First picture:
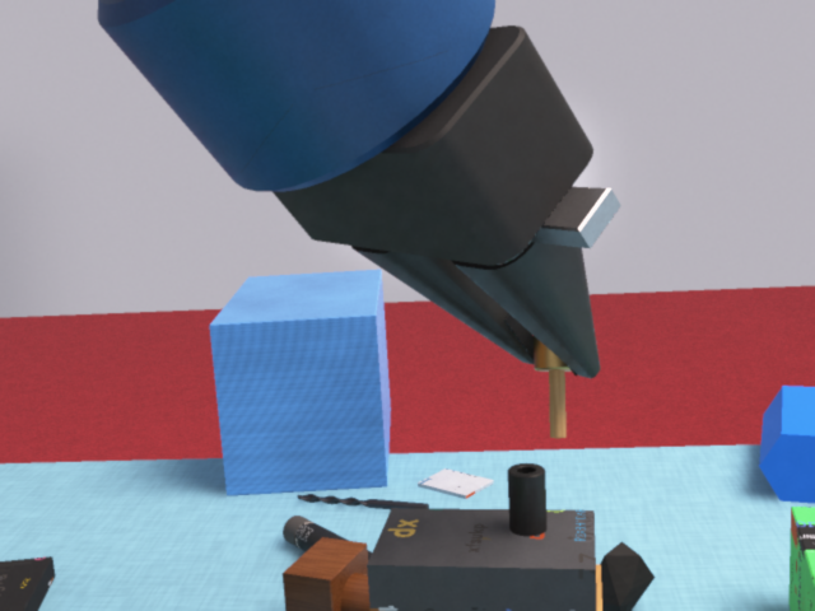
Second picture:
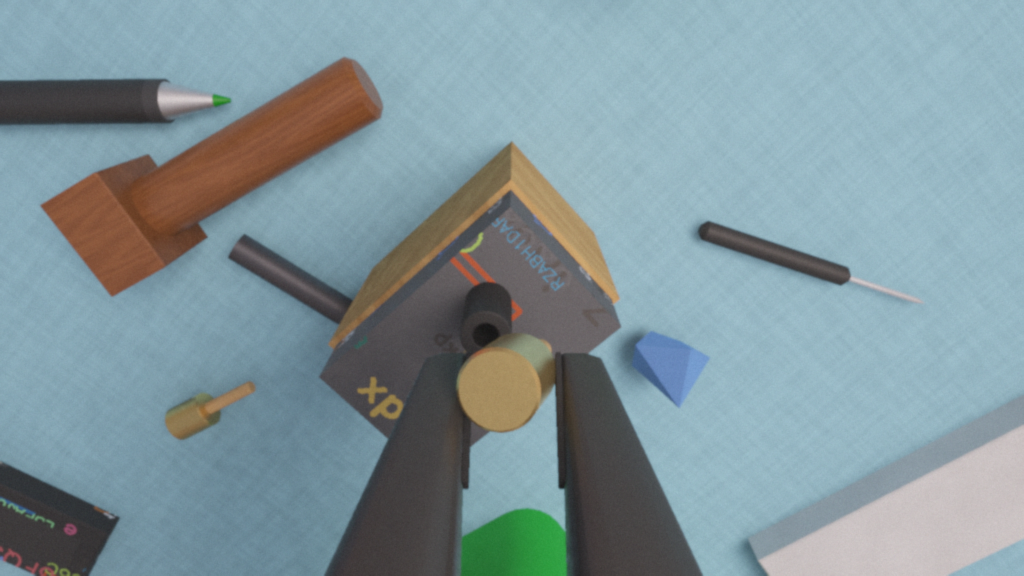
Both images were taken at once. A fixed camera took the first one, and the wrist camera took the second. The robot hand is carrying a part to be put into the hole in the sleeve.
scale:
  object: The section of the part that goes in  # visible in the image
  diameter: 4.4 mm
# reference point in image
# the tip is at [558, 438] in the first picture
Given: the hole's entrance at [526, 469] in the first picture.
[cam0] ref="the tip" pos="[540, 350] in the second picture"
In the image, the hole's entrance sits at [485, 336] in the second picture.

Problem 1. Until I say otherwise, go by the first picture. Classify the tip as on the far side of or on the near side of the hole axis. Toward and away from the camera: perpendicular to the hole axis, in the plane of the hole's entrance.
near side
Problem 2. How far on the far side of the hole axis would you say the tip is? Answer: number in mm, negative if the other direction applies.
-6.0
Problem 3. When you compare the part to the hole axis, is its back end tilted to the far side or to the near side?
far side
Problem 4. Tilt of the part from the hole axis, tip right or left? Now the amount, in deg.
left, 1 deg
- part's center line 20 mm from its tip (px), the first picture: [556, 365]
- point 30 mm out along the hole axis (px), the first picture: [522, 367]
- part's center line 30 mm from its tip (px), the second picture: [502, 386]
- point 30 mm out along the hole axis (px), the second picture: [478, 410]
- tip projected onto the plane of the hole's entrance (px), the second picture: [538, 326]
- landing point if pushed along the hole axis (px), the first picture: [559, 476]
